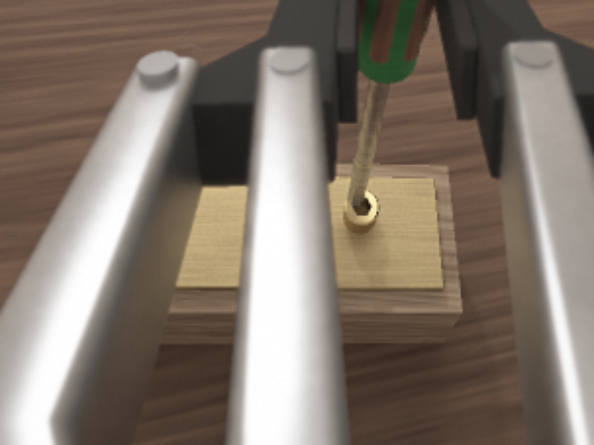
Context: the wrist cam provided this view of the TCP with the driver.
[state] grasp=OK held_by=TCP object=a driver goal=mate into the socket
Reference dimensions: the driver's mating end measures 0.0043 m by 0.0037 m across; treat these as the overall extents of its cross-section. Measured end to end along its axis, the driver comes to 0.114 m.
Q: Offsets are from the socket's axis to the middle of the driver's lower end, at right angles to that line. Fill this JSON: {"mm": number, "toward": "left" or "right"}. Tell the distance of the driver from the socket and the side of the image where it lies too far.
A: {"mm": 1.9, "toward": "left"}
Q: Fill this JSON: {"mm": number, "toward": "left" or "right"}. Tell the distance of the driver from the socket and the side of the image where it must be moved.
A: {"mm": 1.9, "toward": "right"}
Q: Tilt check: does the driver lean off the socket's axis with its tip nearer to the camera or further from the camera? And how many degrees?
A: 0°
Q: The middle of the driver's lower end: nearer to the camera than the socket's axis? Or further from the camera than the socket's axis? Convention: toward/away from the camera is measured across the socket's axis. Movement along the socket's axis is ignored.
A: Further
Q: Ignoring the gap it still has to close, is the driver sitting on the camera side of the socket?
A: No
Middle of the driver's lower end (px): (355, 198)
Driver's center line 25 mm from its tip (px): (365, 152)
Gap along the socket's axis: 0.2 mm
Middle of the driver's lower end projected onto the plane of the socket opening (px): (355, 198)
